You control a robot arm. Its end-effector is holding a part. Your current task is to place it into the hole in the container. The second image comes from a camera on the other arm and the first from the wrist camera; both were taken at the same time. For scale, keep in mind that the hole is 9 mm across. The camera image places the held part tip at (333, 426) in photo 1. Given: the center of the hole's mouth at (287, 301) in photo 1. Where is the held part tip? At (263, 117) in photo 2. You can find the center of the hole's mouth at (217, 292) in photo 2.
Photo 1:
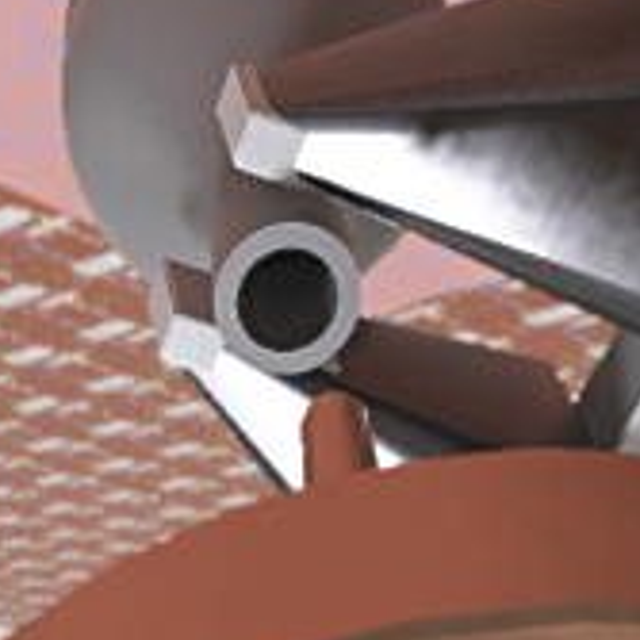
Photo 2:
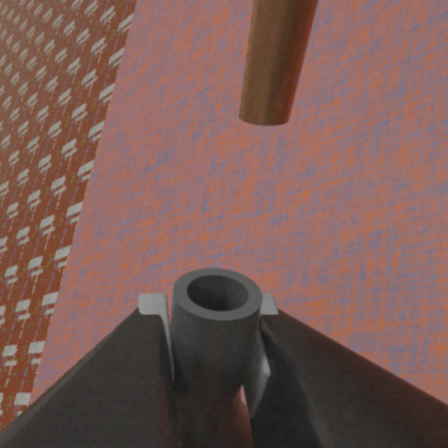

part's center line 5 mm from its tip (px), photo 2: (273, 65)
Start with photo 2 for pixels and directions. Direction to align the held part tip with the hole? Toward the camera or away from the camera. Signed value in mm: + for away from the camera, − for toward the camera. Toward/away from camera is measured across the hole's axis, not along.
+1.0
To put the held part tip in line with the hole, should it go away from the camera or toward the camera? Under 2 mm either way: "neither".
neither
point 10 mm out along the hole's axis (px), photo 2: (227, 230)
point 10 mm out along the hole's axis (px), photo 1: (294, 353)
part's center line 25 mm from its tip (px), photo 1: (364, 608)
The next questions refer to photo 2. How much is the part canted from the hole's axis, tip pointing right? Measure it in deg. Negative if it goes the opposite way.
0
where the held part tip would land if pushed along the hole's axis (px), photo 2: (229, 298)
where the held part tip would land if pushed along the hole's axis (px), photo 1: (310, 289)
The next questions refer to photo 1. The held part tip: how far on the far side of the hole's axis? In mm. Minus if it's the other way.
-0.5
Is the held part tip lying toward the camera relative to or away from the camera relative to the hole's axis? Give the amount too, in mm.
toward, 0.5 mm
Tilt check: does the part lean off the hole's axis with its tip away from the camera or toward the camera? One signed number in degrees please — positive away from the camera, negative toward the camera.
0
